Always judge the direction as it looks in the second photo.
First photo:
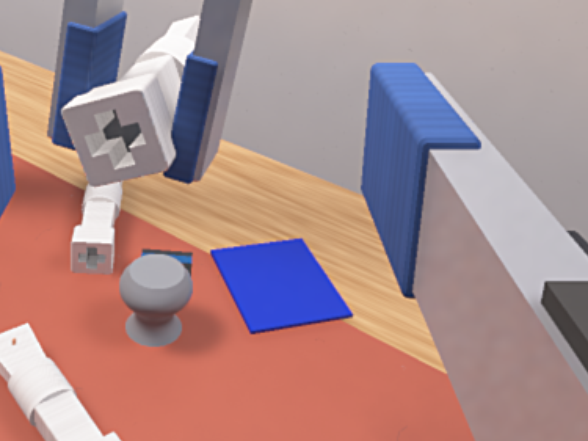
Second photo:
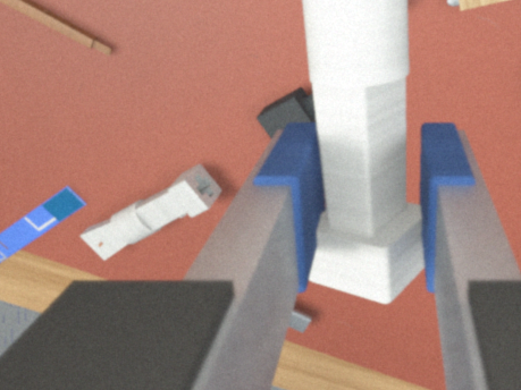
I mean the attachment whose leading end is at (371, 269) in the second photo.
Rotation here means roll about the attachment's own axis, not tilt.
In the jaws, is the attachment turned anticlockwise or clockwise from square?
clockwise
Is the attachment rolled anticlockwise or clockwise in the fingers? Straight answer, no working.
clockwise
